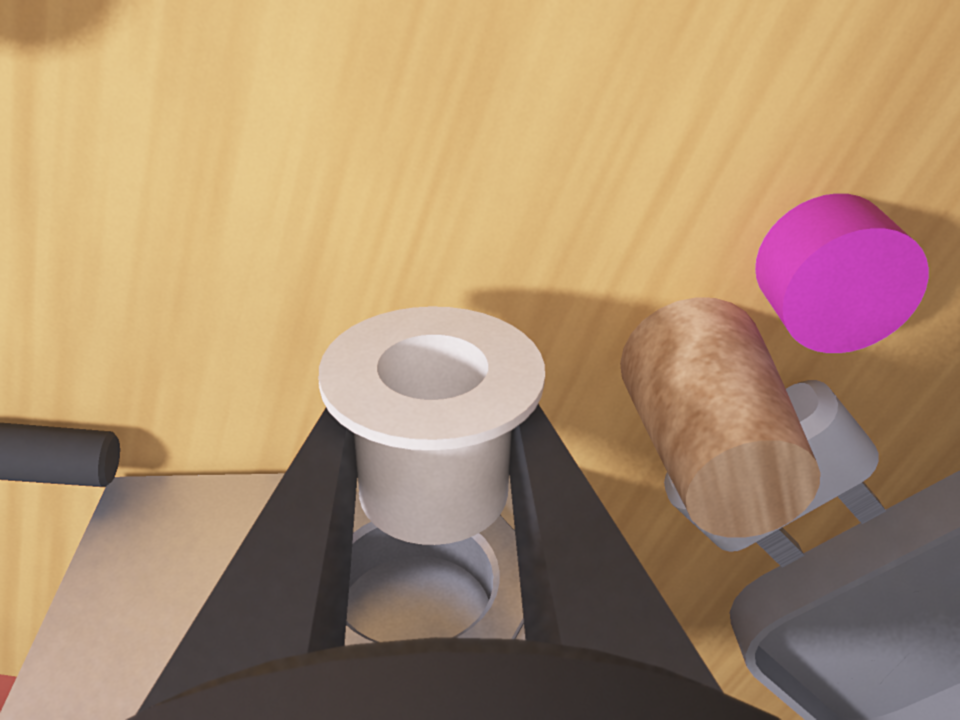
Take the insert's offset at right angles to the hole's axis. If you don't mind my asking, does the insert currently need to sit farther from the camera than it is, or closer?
closer

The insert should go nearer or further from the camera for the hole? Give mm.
Nearer, 0.9 mm.

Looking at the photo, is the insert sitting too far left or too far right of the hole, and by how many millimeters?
Too far right, 4.2 mm

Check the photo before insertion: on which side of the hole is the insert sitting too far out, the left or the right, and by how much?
The right, 4.2 mm

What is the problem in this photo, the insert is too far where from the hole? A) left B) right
B
